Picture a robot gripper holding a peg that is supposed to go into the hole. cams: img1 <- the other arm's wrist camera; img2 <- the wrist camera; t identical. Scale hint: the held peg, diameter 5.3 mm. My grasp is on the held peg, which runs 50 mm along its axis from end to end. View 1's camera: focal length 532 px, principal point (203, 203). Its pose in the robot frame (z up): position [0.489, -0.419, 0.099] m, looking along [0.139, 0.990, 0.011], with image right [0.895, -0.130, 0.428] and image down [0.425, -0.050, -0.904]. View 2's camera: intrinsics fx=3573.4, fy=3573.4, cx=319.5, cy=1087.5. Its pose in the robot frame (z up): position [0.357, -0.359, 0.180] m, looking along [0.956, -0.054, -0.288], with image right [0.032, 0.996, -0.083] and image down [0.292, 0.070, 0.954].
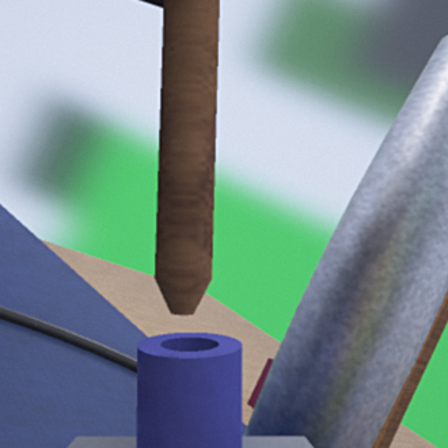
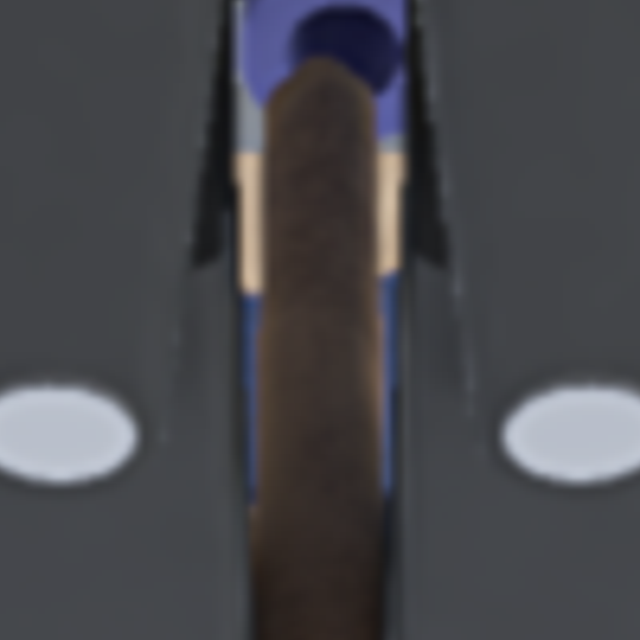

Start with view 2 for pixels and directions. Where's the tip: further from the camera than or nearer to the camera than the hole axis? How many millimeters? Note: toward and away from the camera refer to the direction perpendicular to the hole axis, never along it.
Nearer, 0.8 mm
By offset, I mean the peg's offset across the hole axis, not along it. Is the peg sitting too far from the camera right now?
No
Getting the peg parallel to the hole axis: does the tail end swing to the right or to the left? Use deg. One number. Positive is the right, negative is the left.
-1.2
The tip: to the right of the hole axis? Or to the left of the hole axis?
Left
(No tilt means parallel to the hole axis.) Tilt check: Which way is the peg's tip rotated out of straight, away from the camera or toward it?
The tip is rotated 1.8° toward the camera.
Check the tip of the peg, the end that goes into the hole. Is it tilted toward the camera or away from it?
Toward the camera
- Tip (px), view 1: (182, 313)
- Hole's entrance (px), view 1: (189, 343)
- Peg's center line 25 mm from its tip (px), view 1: (190, 40)
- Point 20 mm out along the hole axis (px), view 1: (189, 128)
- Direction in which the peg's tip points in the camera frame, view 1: [-0.03, 1.00, -0.04]
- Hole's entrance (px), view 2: (343, 55)
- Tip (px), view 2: (320, 76)
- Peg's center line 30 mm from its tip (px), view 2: (320, 515)
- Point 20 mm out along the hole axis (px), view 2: (336, 316)
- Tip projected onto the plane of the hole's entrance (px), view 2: (321, 39)
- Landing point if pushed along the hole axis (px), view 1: (182, 347)
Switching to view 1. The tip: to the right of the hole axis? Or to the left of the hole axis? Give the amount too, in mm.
Left, 0.7 mm
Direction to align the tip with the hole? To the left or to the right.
Right
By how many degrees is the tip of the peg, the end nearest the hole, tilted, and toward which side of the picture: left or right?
1.7° to the left
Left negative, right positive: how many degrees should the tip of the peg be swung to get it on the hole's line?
1.7°
